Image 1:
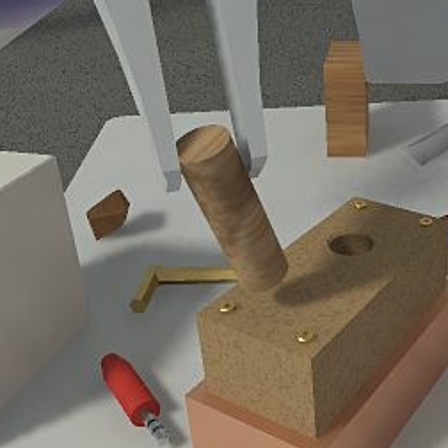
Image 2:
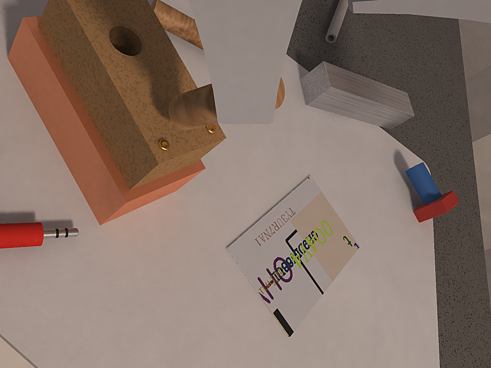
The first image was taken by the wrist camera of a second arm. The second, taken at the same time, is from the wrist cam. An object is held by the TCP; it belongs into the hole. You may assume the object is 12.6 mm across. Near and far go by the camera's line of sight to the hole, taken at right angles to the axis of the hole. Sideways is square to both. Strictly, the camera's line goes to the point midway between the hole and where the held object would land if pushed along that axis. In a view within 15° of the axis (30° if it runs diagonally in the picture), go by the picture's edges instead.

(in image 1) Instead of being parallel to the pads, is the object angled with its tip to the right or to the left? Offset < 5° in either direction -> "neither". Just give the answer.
right
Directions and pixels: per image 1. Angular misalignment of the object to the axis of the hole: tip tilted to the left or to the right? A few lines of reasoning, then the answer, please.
Tip at (263, 272)
30 mm back along its center line: (220, 183)
If it were straight, that would be at (253, 161)
The difference has a component of 31.8 px to the left
At about 4.55 px/mm, that's 31.8 / 4.55 = 7.0 mm
Its rear end leans asin(7.0 / 30) = 13° that way, so its tip points to the right
=> right
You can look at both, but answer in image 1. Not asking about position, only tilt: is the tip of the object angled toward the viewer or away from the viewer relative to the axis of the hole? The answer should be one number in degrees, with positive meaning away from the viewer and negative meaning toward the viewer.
14
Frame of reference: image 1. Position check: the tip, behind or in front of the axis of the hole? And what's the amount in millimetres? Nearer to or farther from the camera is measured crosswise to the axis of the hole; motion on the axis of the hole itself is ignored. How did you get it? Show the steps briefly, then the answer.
Image 1: tip at (263, 272), hole at (351, 242)
Image 2: tip at (183, 112), hole at (126, 39)
Let g be the gap along the axis, d the offset away from image 1's camera, and s the offset to the right in image 1
s ≈ -23.9 mm
In image 1 it looks -6.5 mm out along the axis: 0.86 g + 0.51 d + 0.03 s = -6.5
In image 2 it looks 28.7 mm across the axis (right is positive): -1.0 d - 0.03 s = 28.7
Solving: g = 9.9 mm, d = -28.0 mm
=> in front, 28.0 mm
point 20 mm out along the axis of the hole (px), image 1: (350, 181)
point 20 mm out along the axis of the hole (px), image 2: (150, 4)
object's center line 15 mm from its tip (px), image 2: (211, 104)
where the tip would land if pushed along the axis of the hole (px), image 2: (170, 125)
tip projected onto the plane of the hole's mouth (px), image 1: (267, 305)
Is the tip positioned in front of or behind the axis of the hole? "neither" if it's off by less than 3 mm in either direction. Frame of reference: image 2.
in front
